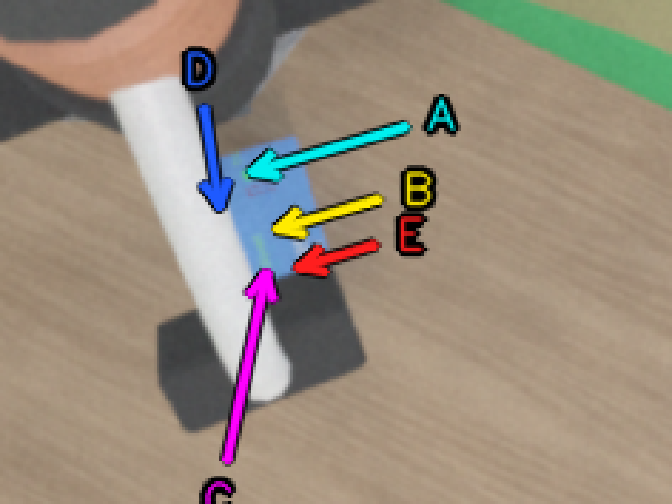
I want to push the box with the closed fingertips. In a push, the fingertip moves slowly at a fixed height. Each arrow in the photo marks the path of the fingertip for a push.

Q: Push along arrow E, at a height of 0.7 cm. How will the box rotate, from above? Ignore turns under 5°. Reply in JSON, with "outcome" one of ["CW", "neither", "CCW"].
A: {"outcome": "CW"}
